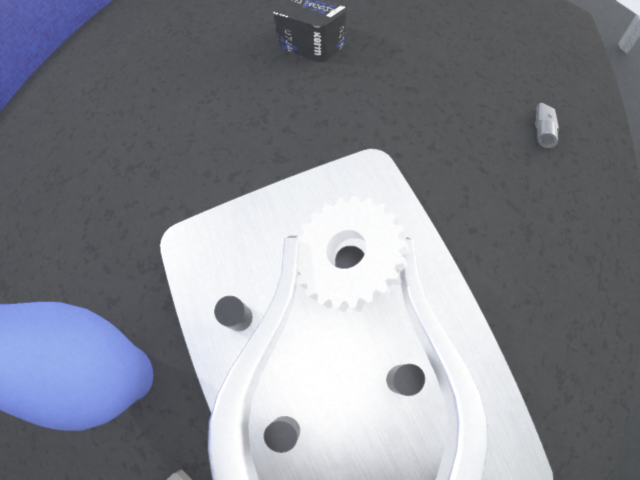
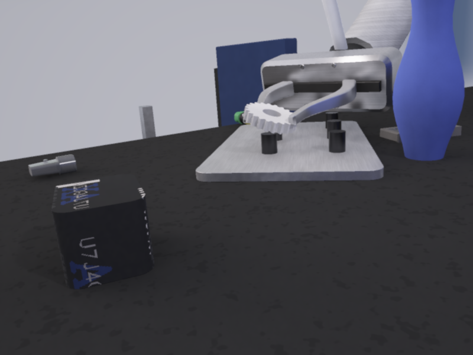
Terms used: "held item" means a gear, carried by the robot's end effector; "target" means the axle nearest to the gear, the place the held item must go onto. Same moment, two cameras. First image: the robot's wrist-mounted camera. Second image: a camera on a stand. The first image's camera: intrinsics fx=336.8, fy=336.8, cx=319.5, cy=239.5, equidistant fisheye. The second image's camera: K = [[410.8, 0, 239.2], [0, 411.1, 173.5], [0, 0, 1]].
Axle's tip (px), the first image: [350, 259]
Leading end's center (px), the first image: [352, 256]
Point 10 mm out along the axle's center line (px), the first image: [352, 251]
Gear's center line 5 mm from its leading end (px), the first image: [348, 252]
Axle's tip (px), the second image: [268, 133]
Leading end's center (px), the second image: [269, 122]
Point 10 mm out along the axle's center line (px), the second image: [268, 121]
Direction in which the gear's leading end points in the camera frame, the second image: [-0.21, 0.86, 0.46]
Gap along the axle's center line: 9 mm
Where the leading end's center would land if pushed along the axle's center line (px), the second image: [269, 133]
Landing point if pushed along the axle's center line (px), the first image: [350, 263]

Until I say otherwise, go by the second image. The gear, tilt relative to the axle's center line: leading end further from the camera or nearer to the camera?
Further

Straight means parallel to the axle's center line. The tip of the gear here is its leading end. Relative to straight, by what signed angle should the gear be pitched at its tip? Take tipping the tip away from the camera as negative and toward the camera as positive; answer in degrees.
+12°

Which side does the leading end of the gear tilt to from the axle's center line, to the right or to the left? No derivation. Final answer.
Left

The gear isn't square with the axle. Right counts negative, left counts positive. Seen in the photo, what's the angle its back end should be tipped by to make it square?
16°

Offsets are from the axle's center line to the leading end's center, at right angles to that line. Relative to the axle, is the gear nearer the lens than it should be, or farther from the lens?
Farther

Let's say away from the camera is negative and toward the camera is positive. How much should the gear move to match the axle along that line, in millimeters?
+2 mm

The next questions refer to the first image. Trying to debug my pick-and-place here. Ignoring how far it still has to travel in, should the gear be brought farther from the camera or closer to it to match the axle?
Farther

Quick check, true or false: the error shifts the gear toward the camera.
True
